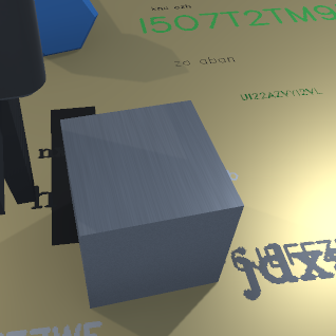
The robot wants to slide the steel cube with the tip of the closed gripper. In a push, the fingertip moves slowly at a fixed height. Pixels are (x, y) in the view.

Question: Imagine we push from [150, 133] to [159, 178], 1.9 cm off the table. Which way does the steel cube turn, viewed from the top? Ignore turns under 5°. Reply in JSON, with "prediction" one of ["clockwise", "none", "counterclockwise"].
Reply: {"prediction": "clockwise"}
